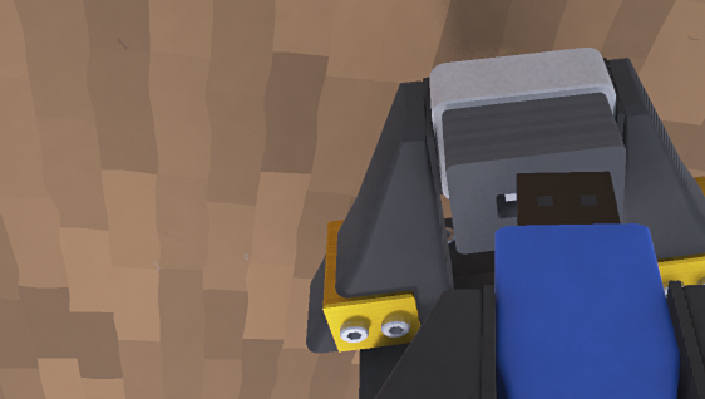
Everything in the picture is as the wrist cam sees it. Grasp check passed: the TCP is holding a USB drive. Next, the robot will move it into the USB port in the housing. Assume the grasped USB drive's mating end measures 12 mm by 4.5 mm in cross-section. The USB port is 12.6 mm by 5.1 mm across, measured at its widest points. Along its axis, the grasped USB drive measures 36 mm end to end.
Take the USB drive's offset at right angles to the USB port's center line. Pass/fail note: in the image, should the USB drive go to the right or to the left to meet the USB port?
To the left
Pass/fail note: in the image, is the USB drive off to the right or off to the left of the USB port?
Off to the right
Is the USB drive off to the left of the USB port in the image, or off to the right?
It's off to the right.
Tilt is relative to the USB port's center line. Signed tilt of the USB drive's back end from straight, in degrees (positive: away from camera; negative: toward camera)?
-5°
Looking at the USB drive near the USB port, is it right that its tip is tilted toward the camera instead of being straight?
No
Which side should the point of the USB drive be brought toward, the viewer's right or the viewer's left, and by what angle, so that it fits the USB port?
The viewer's left, 5°
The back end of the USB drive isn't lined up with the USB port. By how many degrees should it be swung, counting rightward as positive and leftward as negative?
+5°
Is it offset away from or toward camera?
Toward
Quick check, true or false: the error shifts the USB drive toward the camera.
True
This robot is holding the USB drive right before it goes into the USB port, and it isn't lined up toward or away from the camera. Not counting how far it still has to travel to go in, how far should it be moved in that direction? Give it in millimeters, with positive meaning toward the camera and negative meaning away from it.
-13.8 mm
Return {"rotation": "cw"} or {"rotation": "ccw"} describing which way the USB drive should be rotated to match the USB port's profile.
{"rotation": "ccw"}
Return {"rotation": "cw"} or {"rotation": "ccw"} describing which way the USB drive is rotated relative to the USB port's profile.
{"rotation": "cw"}
